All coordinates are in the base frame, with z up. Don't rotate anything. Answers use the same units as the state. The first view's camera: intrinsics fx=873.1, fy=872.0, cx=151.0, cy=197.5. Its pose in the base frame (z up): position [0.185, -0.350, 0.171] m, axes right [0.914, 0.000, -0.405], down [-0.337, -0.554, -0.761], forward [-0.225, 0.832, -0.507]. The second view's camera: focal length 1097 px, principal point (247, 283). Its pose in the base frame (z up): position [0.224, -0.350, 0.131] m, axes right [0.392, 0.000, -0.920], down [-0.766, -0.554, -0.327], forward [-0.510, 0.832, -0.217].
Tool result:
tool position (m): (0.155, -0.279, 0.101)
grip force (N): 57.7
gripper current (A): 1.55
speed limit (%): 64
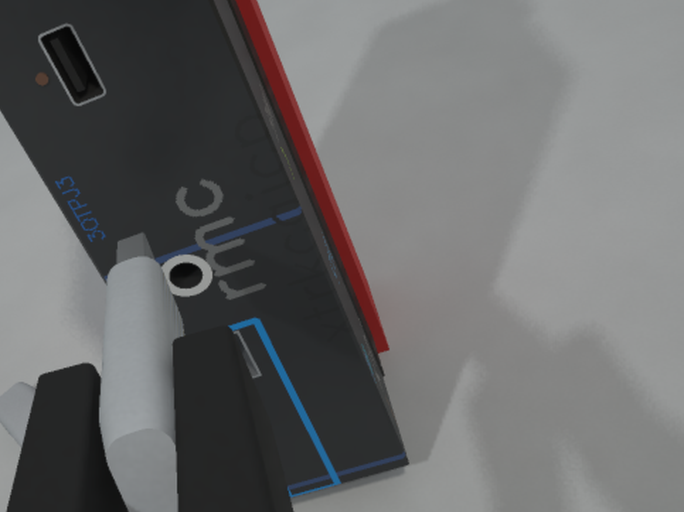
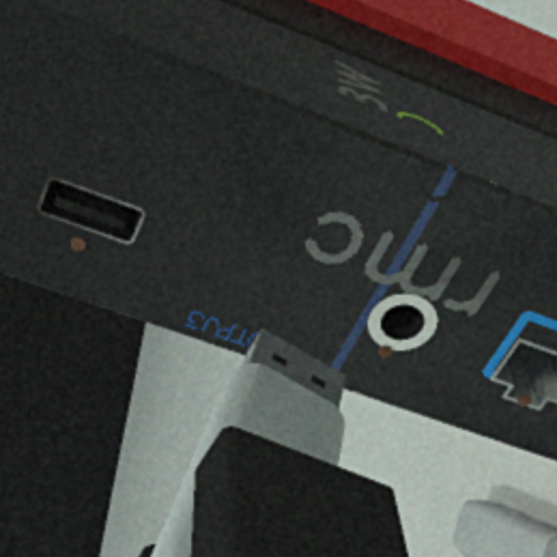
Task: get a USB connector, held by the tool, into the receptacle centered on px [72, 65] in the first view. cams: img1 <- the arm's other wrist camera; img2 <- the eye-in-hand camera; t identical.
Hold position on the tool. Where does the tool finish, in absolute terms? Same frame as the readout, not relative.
(0.155, -0.279, 0.101)
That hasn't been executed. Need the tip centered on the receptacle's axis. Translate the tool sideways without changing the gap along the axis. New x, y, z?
(0.156, -0.279, 0.130)
